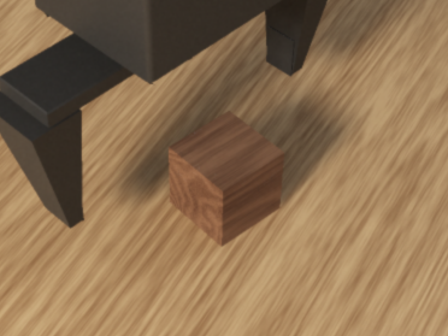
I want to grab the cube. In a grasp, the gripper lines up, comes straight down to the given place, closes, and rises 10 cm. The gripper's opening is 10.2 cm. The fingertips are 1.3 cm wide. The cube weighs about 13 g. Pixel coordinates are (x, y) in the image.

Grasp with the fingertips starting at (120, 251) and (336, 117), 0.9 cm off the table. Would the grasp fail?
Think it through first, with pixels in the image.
Way in: clear.
The fingers overlap it by 1.9 cm from their tips.
Width at the pads: 2.7 cm
Once gripped, the pads press on it head-on.
Weight: about 13 g
Center of mass: (225, 178), 0.1 cm horizontally from the middle of where it's gripped
The pads can hold that.
Answer: No.
